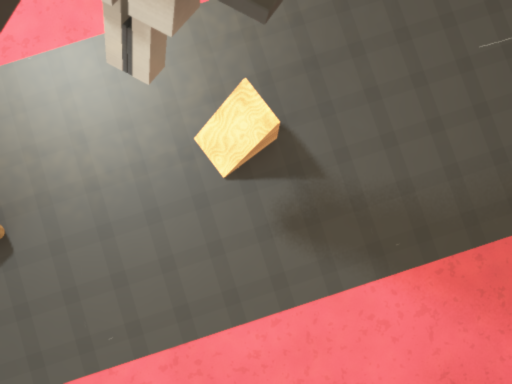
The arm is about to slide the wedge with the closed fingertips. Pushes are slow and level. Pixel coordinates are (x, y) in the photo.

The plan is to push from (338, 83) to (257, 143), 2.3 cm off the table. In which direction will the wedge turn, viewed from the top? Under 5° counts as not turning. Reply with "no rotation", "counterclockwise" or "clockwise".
clockwise
